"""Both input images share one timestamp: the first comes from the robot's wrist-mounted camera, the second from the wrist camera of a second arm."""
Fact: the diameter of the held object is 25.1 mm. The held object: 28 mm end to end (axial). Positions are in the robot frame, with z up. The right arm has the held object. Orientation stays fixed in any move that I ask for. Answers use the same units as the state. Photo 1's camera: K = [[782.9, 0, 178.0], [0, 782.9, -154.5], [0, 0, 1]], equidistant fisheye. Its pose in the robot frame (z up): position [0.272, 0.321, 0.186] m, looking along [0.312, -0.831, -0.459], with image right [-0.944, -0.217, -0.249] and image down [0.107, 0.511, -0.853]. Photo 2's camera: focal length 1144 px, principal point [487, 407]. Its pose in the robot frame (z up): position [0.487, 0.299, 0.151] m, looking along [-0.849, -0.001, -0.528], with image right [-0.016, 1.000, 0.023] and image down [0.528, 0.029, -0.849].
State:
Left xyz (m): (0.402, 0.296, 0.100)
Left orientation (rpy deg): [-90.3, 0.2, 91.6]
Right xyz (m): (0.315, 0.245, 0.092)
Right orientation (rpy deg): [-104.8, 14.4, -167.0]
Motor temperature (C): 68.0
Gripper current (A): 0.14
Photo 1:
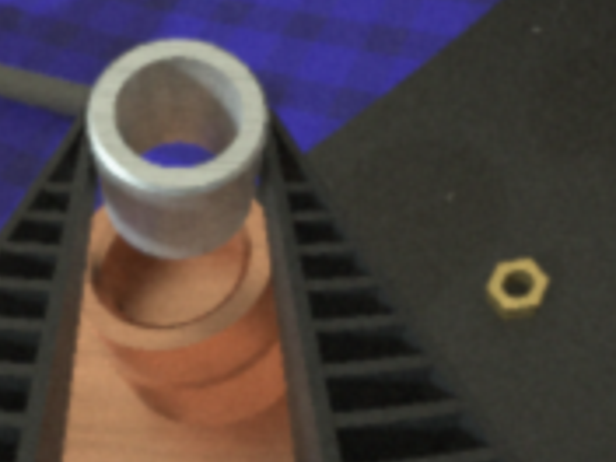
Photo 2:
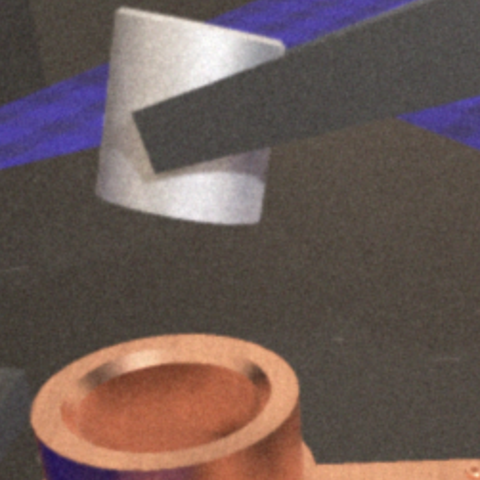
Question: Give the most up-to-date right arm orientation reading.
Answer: [-104.8, 14.4, -167.0]
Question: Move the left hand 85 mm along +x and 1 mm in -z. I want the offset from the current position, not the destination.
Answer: (0.085, 0.000, -0.001)
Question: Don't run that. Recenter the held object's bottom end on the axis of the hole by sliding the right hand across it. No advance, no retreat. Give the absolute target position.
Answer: (0.325, 0.242, 0.092)
